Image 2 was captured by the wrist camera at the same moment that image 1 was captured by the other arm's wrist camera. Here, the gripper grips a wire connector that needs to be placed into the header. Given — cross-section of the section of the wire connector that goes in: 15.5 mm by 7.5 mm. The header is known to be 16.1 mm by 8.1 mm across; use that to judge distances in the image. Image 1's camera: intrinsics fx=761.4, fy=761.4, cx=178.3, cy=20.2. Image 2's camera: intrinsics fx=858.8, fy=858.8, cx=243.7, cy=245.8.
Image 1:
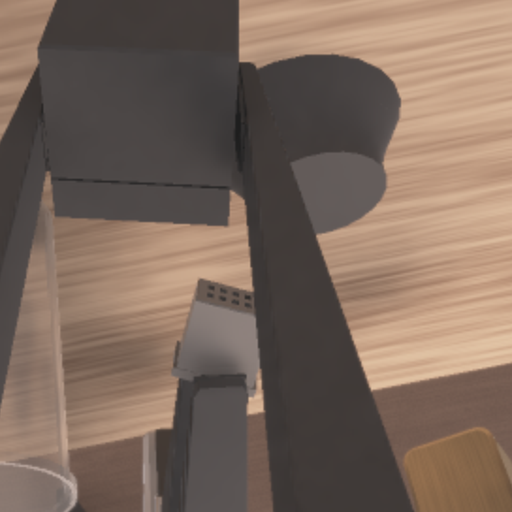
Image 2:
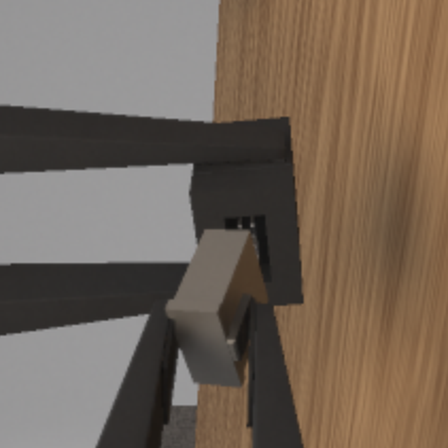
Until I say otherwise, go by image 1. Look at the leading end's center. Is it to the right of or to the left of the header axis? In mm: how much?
17 mm right
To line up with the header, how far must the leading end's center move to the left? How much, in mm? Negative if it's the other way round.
17
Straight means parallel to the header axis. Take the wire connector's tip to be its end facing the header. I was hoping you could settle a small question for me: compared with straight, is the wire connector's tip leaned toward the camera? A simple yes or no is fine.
No
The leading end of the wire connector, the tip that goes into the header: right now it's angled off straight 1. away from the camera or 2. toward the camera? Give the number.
1
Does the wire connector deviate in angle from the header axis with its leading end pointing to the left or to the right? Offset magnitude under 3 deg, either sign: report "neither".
right
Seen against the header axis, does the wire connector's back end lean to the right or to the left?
left
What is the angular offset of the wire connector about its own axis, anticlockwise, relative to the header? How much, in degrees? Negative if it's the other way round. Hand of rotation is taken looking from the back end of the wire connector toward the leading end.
4
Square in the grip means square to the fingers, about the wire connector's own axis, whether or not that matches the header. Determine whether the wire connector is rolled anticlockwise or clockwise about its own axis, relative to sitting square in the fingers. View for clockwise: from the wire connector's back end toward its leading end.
anticlockwise
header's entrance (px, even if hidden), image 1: [147, 177]
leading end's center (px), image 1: [235, 298]
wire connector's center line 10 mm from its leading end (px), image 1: [223, 339]
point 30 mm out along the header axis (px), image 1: [148, 291]
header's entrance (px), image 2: [248, 250]
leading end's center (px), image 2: [238, 263]
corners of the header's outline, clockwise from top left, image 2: [224, 218], [264, 214], [271, 281], [233, 284]
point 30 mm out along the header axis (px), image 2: [245, 341]
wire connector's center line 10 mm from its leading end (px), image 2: [220, 309]
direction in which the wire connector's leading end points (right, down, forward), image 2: [0.27, -0.69, 0.68]
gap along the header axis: 31 mm
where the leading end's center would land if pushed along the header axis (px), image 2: [242, 176]
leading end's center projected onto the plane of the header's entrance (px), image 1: [244, 180]
